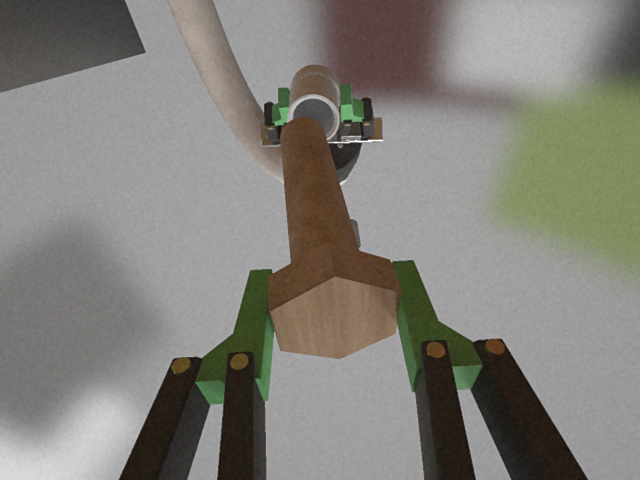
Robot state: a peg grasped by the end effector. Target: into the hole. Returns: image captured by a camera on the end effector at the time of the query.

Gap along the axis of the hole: 2.7 cm

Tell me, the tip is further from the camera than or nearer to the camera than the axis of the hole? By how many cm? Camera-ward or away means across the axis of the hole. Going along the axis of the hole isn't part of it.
Nearer, 0.1 cm

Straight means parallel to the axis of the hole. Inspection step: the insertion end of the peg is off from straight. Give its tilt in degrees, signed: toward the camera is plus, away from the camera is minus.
-3°

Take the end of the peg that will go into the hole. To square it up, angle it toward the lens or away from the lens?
Toward the lens
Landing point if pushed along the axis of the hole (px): (305, 117)
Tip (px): (303, 139)

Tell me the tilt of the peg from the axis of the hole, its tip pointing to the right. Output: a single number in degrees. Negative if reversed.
-8
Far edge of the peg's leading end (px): (301, 159)
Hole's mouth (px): (313, 120)
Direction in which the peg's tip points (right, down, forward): [-0.14, -0.67, 0.73]
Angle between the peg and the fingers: 6 degrees
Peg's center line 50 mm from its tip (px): (312, 188)
